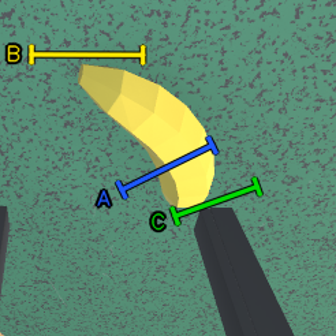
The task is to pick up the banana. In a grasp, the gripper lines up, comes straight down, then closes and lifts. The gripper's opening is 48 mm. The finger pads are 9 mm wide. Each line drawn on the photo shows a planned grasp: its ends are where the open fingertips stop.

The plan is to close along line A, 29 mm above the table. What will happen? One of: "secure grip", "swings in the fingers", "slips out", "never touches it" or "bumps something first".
never touches it
